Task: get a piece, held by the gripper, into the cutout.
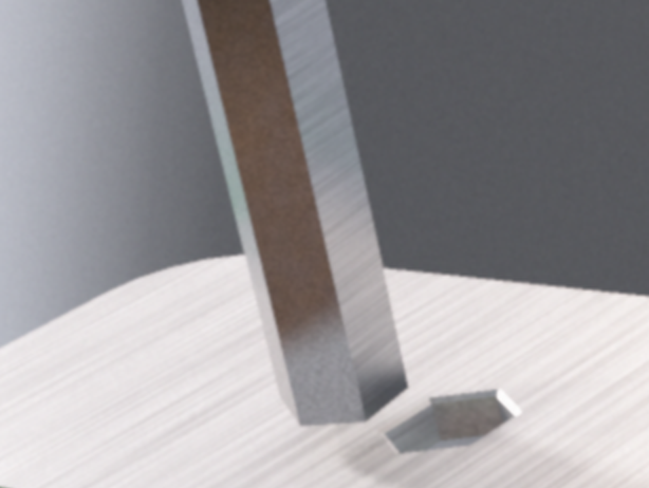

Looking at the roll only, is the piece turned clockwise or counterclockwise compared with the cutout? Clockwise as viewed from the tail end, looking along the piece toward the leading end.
counterclockwise

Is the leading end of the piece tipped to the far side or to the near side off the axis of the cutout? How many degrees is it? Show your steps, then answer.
If it were straight, the piece would be seen about 69° from end-on
It's seen about 59° from end-on
Its tail end leans 69 - 59 = 10° to the near side, so its leading end points to the far side
Final answer: far side, 10°

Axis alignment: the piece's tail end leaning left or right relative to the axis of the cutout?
right

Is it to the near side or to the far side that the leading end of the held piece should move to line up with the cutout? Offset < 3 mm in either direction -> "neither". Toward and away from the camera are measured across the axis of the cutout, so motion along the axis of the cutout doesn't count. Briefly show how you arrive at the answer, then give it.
Leading end at x=343, y=392, cutout at x=448, y=420
Gap along the axis ≈ 3.0 mm
Pushed straight in, it lands at x=352, y=423
Its miss has a component of 21.9 px to the far side
Scale that way ≈ 4.44 px/mm
Offset = 21.9 / 4.44 = 4.9 mm
Final answer: near side

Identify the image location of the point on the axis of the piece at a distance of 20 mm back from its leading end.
x=296, y=185

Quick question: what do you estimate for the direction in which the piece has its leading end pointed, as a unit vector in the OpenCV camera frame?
[0.16, 0.85, 0.50]

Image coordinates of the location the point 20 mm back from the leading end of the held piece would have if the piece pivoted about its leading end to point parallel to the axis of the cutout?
x=284, y=172
